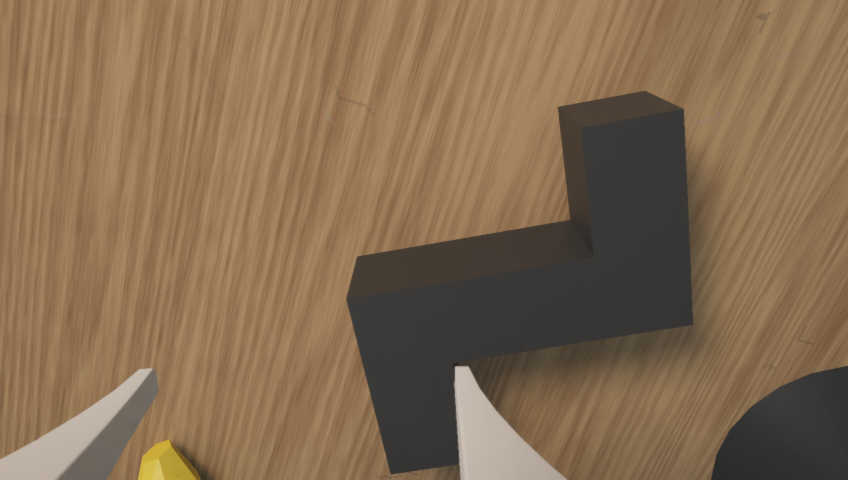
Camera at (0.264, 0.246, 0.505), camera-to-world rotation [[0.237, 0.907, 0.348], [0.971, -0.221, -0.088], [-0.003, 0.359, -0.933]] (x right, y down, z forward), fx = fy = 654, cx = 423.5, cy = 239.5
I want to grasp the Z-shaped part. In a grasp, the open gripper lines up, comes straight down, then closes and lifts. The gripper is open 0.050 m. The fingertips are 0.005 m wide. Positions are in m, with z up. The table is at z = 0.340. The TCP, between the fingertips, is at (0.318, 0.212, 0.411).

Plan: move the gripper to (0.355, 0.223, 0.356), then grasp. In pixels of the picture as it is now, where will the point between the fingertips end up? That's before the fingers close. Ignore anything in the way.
(421, 367)

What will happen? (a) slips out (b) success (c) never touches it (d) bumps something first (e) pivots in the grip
b

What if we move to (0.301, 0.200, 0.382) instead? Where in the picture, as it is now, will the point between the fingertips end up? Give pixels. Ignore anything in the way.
(250, 235)

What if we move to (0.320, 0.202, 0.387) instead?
(282, 329)

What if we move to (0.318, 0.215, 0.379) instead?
(346, 290)
